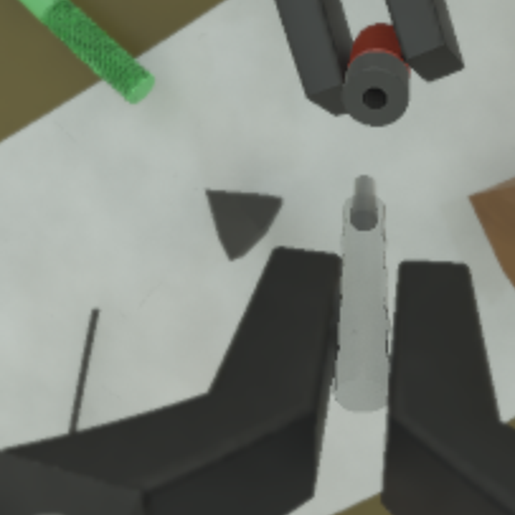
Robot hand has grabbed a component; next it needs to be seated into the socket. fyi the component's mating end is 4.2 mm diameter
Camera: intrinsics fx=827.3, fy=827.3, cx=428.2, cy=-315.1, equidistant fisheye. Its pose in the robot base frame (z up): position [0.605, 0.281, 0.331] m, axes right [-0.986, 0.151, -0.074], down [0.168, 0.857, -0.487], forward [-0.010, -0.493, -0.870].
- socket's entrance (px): (375, 98)
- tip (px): (364, 184)
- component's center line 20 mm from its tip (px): (363, 254)
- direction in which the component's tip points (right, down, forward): [-0.06, 0.04, 1.00]
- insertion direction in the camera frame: [0.00, 0.07, 1.00]
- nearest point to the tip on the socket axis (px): (365, 159)
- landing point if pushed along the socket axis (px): (374, 120)
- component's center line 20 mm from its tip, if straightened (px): (354, 251)
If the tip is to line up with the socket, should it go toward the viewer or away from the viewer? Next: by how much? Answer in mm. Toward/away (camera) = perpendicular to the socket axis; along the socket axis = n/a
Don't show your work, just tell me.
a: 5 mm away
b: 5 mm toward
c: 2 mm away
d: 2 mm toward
b
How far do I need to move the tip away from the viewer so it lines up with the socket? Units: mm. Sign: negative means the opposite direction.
-5
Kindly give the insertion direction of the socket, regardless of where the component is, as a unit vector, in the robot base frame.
[0.00, -0.44, -0.90]
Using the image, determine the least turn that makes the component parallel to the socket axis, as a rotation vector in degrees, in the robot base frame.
[2, 3, -1]
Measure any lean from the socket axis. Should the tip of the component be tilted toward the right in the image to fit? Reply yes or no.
yes
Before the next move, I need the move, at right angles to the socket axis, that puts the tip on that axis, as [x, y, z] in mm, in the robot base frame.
[-1.1, -4.4, 2.1]
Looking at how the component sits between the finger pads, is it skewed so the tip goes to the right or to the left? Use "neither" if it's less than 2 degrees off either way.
left
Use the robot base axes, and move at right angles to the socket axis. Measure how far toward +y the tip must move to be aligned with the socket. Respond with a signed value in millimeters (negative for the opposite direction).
-4
